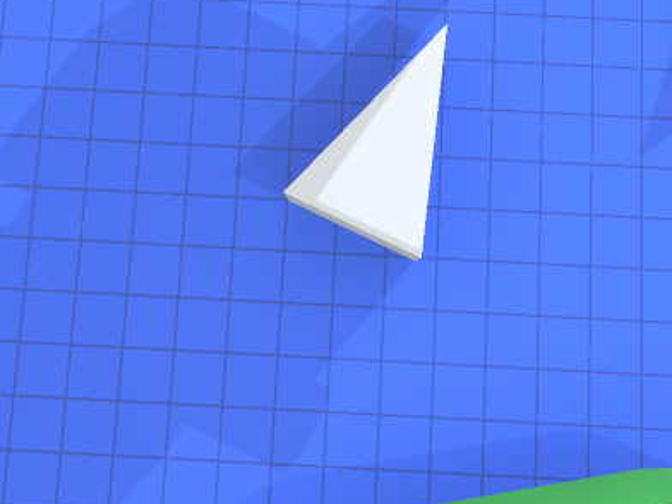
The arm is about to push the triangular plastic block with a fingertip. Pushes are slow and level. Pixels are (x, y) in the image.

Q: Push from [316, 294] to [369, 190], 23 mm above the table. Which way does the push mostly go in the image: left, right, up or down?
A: up

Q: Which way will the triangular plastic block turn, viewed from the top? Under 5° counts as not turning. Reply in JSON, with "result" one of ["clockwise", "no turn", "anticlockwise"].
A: {"result": "no turn"}
